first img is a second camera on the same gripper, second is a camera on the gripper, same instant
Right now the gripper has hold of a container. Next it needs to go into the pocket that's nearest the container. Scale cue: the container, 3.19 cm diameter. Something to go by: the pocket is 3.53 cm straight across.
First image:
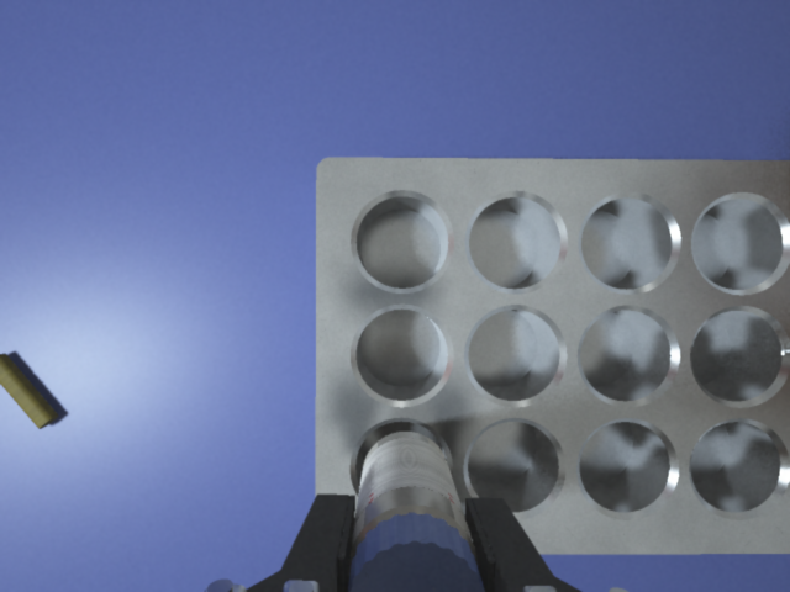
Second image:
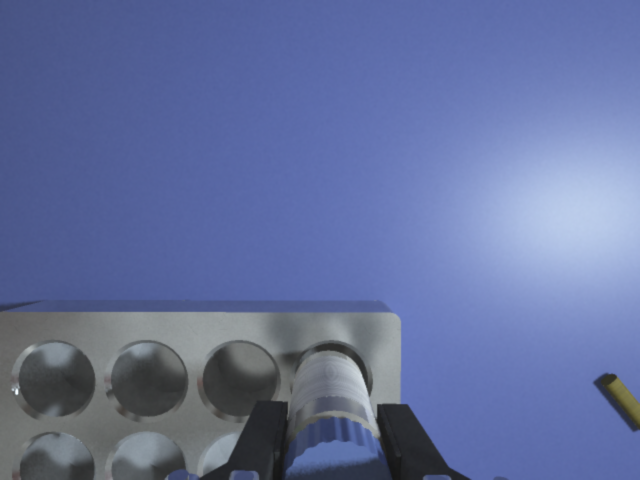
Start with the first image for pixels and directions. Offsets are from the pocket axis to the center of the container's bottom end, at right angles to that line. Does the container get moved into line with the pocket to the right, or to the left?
left
